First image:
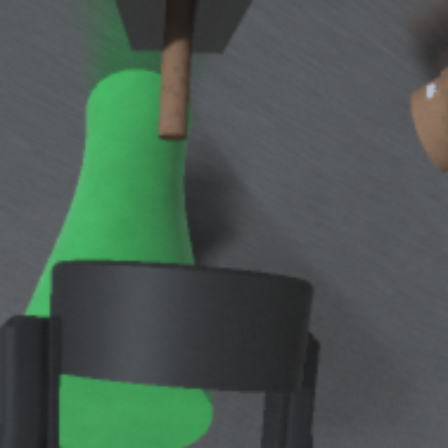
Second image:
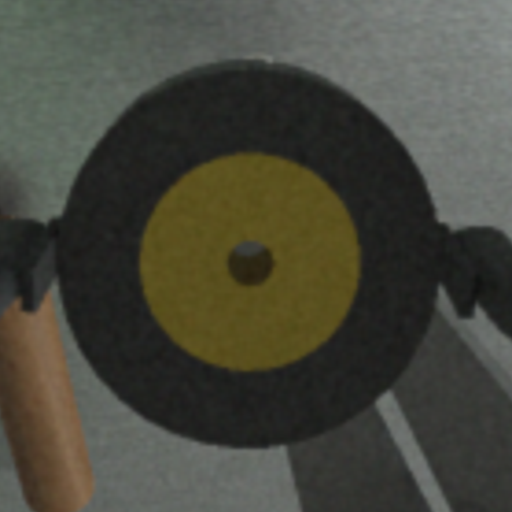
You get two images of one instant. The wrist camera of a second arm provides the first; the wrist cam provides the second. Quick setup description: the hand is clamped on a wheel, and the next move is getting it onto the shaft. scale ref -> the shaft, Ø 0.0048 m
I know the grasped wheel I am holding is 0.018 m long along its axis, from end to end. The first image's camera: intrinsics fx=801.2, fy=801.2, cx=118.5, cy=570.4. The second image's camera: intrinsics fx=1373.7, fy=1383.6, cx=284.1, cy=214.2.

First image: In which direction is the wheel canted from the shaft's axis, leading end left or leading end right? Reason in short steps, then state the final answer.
Leading end at (182, 274)
10 mm back along its center line: (176, 334)
If it were straight, that would be at (179, 334)
The difference has a component of 2.4 px left
At about 5.67 px/mm, that's 2.4 / 5.67 = 0.4 mm
Its back end leans asin(0.4 / 10) = 2° that way, so its leading end points right
Answer: Right

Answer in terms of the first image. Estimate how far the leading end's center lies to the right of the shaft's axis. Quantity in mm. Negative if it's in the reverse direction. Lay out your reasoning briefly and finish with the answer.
Leading end at (182, 274), shaft at (172, 137)
Gap along the axis ≈ 22.0 mm
Pushed straight on, it lands at (190, 133)
Its miss has a component of 17.1 px right
Scale that way ≈ 5.97 px/mm
Offset = 17.1 / 5.97 = 2.9 mm
Answer: +2.9

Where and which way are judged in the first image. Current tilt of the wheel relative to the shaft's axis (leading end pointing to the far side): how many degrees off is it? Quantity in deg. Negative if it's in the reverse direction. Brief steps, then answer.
If it were straight, the wheel would be seen about 85° from end-on
It's seen about 86° from end-on
Its back end leans 86 - 85 = 1° to the far side, so its leading end points to the near side
Answer: -1

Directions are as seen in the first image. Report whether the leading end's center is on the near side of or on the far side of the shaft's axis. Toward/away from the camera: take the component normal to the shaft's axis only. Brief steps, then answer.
Leading end at (182, 274), shaft at (172, 137)
Gap along the axis ≈ 22.0 mm
Pushed straight on, it lands at (190, 133)
Its miss has a component of 4.1 px to the near side
Scale that way ≈ 1.6 px/mm
Offset = 4.1 / 1.6 = 2.6 mm
Answer: Near side

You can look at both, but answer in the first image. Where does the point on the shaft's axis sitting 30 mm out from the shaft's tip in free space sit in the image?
(163, 322)

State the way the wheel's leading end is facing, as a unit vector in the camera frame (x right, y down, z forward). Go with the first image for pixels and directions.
[0.08, -0.95, -0.29]

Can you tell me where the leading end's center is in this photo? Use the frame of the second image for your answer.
(247, 234)

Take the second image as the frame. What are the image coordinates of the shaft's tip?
(257, 174)

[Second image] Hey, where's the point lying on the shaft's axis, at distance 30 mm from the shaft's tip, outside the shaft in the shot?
(257, 221)

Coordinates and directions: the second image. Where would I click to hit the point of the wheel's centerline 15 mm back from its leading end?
(249, 258)

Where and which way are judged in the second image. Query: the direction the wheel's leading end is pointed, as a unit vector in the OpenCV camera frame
[-0.04, -0.18, 0.98]

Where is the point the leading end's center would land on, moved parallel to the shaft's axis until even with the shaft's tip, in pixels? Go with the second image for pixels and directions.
(248, 198)
